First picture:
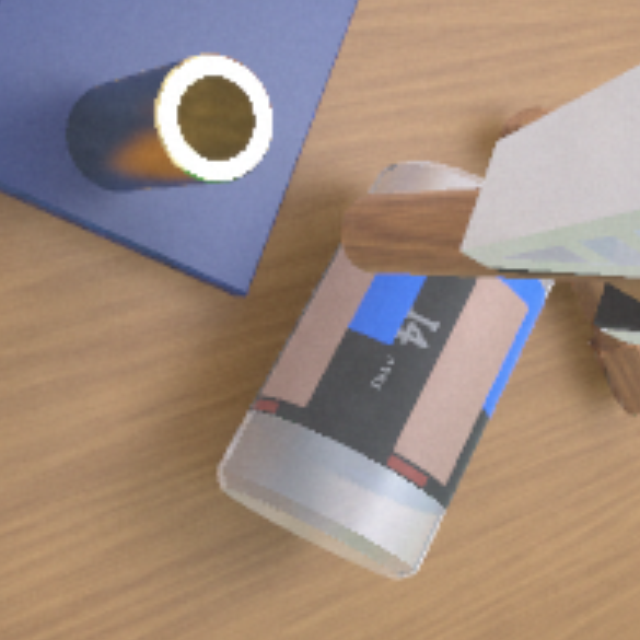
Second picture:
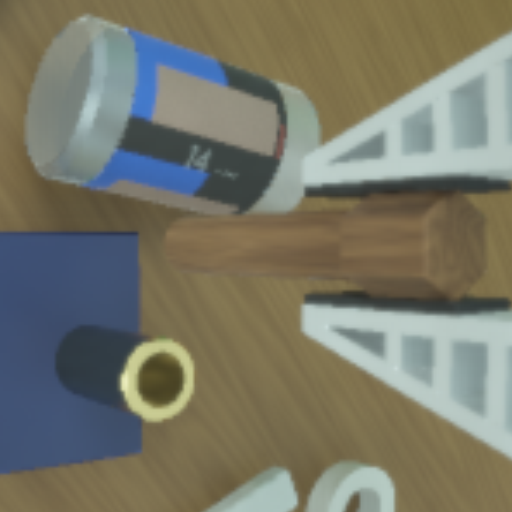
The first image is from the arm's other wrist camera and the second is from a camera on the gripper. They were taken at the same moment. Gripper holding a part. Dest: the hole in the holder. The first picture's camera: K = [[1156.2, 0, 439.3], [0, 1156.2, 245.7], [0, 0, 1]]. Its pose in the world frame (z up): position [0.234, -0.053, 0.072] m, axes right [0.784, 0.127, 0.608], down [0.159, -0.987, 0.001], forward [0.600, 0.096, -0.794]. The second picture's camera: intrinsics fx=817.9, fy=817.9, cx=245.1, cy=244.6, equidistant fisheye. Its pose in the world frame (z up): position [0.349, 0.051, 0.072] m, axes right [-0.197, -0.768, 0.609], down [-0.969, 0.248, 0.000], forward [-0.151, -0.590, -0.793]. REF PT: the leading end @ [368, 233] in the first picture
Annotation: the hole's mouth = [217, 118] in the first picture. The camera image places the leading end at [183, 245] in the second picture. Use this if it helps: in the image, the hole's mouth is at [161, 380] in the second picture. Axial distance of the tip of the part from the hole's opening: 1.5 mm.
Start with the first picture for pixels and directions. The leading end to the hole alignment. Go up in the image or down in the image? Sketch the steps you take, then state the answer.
Leading end at [368, 233], hole at [217, 118]
Gap along the axis ≈ 1.5 mm
Pushed straight in, it lands at [362, 234]
Its miss has a component of 127.8 px down in the image
Scale that way ≈ 7.21 px/mm
Offset = 127.8 / 7.21 = 17.7 mm
Answer: up
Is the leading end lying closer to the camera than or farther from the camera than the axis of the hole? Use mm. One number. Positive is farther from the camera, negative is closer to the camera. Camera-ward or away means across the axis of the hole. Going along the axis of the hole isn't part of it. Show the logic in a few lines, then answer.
The first picture: leading end at [368, 233], hole at [217, 118]
The second picture: leading end at [183, 245], hole at [161, 380]
Let g be the gap along the axis, d the offset away from the first picture's camera, and s the offset downward in the first picture
s ≈ 17.7 mm
In the first picture it looks 17.5 mm out along the axis: 0.46 g + 0.88 d - 0.11 s = 17.5
In the second picture it looks -2.4 mm out along the axis: 0.54 g - 0.62 d + 0.57 s = -2.4
Solving: g = 1.4 mm, d = 21.4 mm
Answer: +21.4
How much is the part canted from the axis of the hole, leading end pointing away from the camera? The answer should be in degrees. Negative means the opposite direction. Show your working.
If it were straight, the part would be seen about 34° from end-on
It's seen about 34° from end-on
Its rear end leans 34 - 34 = 0°
Answer: 0
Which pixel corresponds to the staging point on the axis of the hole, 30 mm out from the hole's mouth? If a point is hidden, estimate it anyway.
[338, 95]
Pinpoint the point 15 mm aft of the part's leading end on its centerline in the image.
[430, 233]
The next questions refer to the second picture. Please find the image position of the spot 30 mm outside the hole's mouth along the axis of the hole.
[252, 403]
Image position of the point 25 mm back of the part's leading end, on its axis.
[261, 245]
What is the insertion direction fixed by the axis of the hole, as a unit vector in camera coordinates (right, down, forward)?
[-0.61, 0.00, 0.79]
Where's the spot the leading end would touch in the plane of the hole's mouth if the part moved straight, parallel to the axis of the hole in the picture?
[179, 245]
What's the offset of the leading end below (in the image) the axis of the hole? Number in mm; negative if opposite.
-27.7
